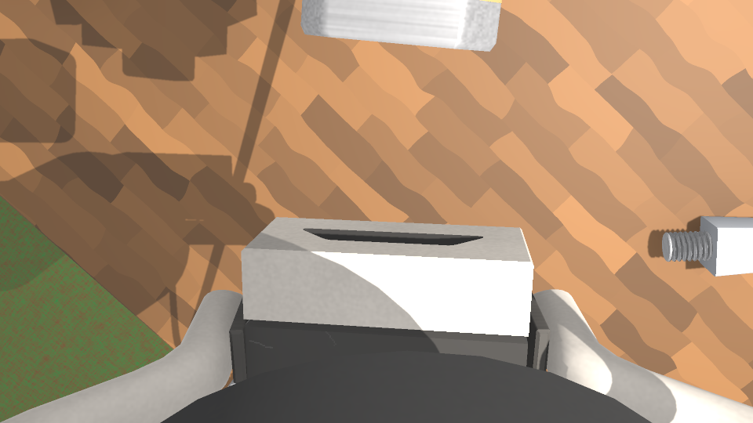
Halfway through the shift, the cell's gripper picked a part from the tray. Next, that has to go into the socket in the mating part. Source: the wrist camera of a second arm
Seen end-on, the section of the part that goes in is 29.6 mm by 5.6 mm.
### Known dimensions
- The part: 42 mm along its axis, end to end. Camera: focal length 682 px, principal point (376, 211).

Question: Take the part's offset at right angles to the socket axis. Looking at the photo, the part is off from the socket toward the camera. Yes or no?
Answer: Yes
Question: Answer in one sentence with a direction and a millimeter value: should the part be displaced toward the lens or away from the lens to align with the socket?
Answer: It should be displaced 4.2 mm away from the lens.
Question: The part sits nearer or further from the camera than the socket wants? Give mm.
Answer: Nearer, 4.2 mm.
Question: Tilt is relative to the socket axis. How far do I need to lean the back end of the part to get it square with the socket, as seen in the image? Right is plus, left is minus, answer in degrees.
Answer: -4°
